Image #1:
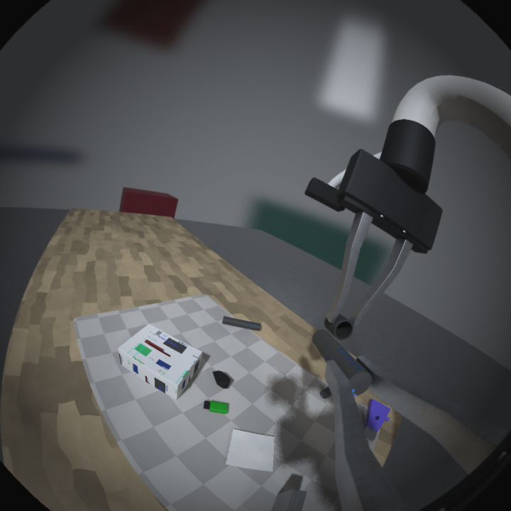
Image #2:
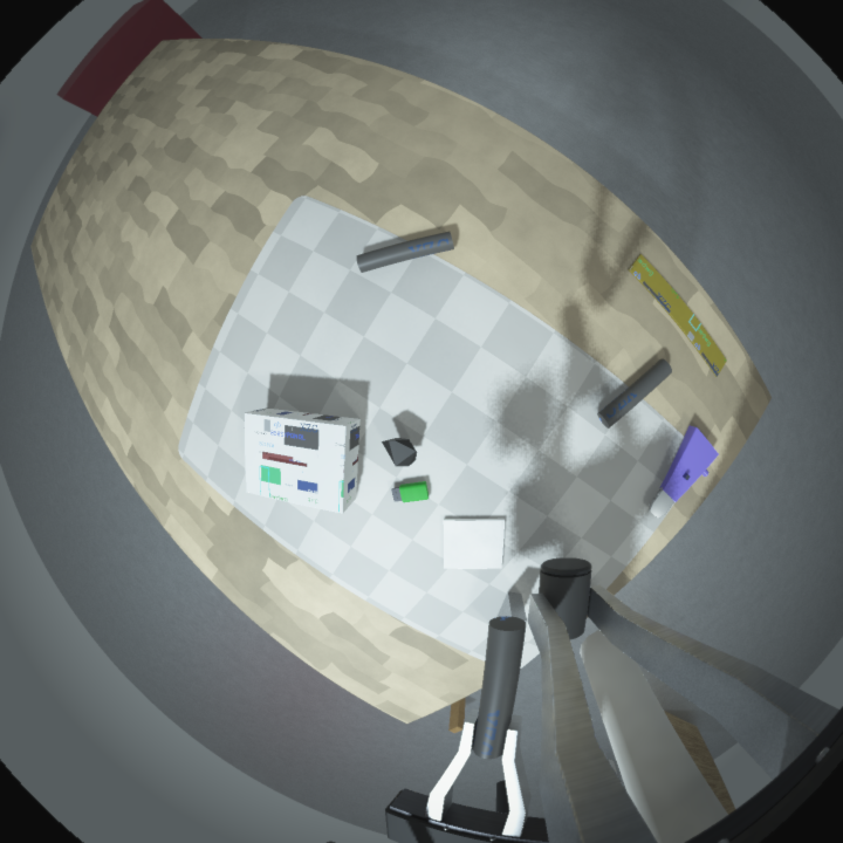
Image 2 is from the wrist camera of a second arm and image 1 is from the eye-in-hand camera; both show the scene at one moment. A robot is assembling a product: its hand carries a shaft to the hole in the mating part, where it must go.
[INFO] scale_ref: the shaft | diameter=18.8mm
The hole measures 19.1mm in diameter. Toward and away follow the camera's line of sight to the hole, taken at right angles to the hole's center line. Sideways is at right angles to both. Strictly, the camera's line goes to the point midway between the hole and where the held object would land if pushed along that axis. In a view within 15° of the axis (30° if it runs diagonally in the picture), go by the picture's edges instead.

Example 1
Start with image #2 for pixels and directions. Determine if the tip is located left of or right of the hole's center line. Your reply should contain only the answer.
left
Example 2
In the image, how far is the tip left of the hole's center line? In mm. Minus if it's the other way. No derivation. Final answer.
26
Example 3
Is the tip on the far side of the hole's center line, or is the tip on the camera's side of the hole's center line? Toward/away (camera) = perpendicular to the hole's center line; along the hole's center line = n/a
far side
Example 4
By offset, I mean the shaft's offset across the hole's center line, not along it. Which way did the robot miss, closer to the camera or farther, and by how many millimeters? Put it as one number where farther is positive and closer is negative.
+8 mm
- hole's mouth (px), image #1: (344, 330)
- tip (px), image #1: (320, 337)
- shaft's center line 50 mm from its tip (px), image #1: (337, 358)
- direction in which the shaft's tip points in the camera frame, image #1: [0.03, 0.04, 1.00]
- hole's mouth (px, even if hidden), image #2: (559, 630)
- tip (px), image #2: (507, 623)
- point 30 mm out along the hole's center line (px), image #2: (551, 680)
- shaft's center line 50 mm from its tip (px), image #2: (497, 699)
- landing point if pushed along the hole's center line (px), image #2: (507, 621)
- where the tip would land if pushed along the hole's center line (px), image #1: (320, 337)
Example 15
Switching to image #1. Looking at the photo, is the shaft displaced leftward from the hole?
Yes
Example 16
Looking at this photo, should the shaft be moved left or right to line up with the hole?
It should be moved right.
